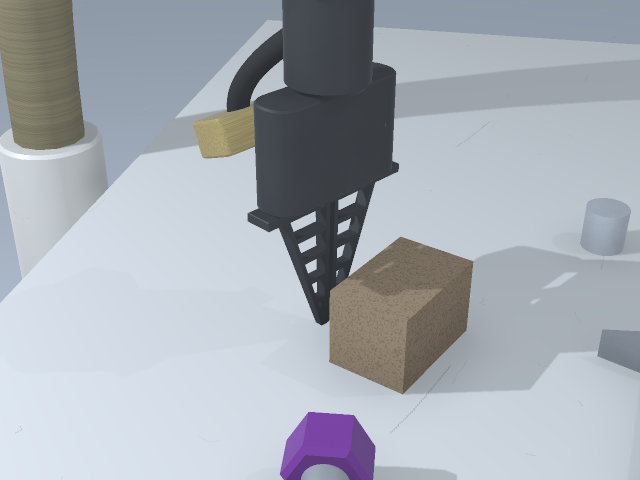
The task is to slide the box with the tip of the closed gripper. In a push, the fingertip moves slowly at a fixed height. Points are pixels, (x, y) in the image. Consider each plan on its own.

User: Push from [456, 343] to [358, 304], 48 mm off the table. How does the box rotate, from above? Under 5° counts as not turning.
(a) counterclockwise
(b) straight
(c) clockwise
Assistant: c

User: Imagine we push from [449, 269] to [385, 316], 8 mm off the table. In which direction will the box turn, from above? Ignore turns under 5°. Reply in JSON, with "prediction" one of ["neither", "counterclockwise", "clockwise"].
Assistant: {"prediction": "counterclockwise"}

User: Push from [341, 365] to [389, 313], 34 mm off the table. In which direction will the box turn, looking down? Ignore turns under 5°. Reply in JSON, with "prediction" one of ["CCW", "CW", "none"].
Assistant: {"prediction": "none"}
